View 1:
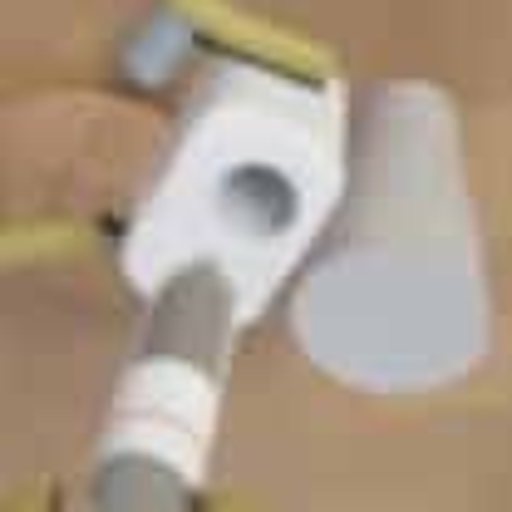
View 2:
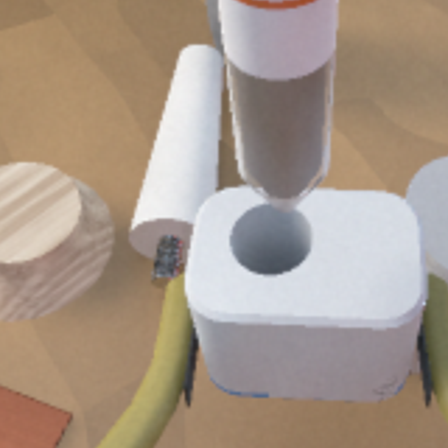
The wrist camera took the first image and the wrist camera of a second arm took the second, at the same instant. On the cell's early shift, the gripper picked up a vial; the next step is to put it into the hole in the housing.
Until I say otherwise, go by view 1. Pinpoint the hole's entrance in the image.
[255, 202]
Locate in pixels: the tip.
[208, 260]
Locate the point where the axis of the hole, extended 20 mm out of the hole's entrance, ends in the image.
[244, 269]
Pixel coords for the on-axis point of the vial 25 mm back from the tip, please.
[179, 360]
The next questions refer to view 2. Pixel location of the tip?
[285, 203]
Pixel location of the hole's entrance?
[271, 237]
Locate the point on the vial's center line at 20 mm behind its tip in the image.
[282, 116]
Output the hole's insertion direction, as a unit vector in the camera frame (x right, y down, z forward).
[0.01, 0.69, 0.72]
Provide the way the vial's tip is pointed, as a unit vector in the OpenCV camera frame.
[-0.01, 0.66, 0.75]
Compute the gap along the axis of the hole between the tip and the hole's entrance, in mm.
16.9
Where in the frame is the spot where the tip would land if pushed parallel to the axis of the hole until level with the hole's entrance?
[288, 263]
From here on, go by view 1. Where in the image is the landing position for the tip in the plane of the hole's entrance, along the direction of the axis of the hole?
[220, 203]
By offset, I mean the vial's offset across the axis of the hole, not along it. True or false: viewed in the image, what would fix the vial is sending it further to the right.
True
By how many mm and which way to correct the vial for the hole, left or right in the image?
5.4 mm right
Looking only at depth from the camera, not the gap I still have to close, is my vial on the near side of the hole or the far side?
It's on the far side.
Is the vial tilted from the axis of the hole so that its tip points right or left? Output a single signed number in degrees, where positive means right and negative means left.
2
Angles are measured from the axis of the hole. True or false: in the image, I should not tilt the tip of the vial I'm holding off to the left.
False
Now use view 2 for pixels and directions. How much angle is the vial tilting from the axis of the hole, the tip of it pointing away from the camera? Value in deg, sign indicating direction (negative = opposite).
2
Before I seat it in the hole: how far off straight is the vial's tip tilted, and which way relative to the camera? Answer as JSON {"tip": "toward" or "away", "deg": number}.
{"tip": "away", "deg": 2}
